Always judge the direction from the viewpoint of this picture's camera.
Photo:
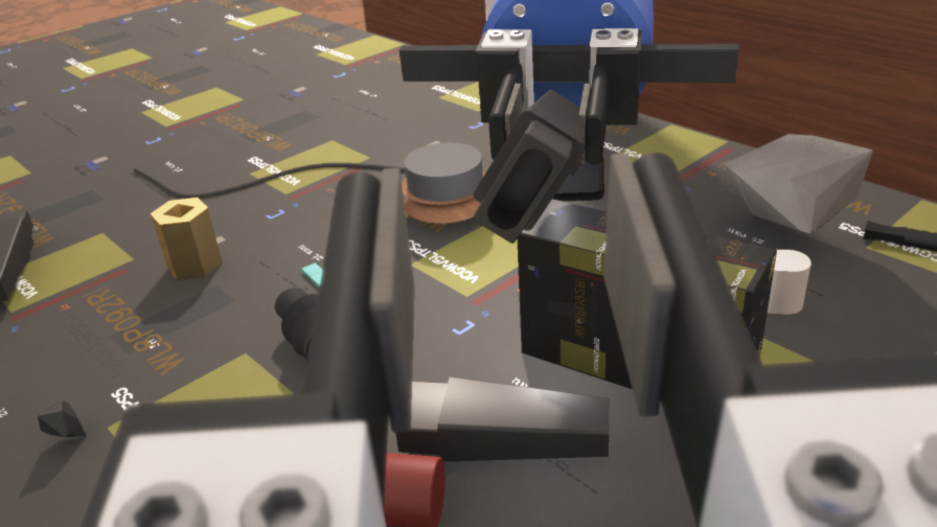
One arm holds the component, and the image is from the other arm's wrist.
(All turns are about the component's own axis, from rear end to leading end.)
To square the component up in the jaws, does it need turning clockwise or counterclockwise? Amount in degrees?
Counterclockwise, 32°
